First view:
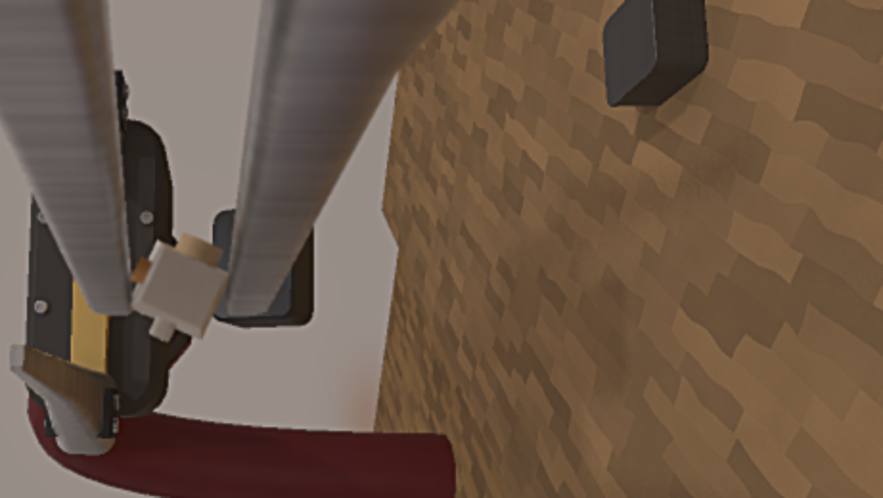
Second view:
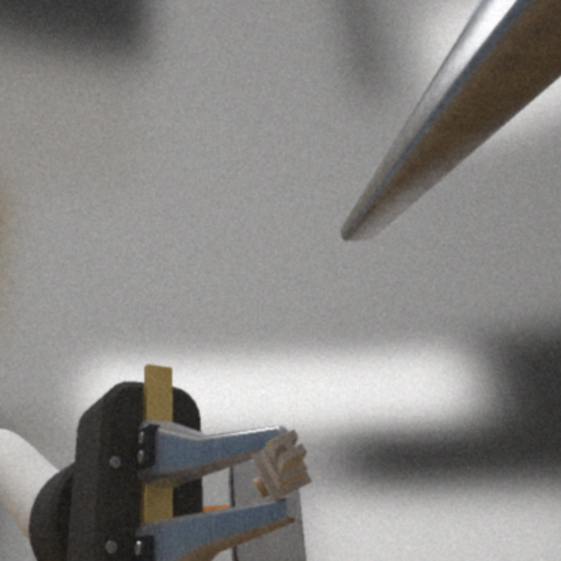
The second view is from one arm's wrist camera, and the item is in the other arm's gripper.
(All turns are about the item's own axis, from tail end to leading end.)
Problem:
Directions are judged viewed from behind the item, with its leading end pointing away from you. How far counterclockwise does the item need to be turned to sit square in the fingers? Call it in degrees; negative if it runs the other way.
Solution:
25

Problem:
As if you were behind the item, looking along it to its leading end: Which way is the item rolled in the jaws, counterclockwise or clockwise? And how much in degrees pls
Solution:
clockwise, 25°

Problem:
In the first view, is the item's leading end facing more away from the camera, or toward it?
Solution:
away

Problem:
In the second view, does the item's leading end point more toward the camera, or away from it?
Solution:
toward
